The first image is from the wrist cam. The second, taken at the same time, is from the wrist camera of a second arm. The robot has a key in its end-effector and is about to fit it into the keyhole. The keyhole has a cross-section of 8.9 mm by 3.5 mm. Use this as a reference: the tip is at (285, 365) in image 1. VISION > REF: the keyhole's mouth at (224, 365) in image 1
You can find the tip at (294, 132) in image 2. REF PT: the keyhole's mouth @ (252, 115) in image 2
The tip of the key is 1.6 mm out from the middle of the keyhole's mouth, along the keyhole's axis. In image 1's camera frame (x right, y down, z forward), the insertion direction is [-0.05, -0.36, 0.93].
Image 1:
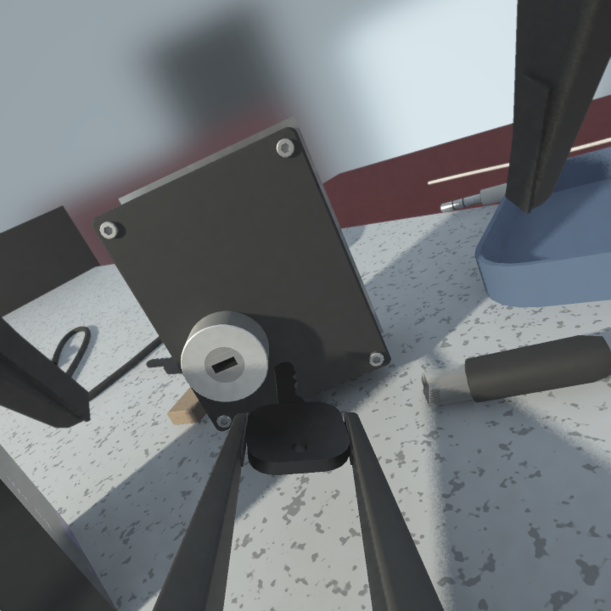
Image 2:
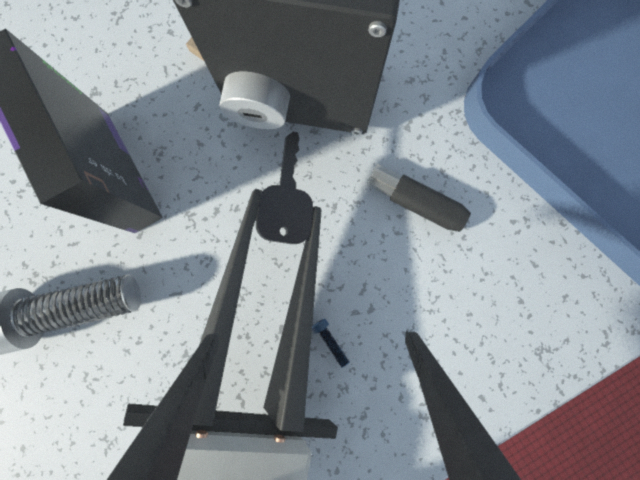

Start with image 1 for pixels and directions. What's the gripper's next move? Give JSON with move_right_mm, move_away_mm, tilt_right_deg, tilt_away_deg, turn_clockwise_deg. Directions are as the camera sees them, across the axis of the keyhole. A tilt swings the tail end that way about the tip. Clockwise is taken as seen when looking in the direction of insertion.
{"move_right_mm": -21.4, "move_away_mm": 2.9, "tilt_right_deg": -3, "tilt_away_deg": 2, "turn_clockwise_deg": -24}

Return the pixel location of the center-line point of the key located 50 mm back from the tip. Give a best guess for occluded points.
(300, 455)

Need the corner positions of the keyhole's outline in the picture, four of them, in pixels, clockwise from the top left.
(211, 365), (233, 356), (238, 364), (215, 373)

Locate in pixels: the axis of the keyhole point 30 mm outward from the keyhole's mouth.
(213, 413)

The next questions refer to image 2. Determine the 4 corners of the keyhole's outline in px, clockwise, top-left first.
(242, 112), (261, 115), (262, 118), (243, 115)

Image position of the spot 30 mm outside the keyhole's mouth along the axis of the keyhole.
(239, 176)

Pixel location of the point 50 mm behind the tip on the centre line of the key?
(282, 233)

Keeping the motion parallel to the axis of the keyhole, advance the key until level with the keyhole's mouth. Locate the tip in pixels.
(295, 129)

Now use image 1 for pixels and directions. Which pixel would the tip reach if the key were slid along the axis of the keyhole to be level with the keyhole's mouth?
(285, 363)
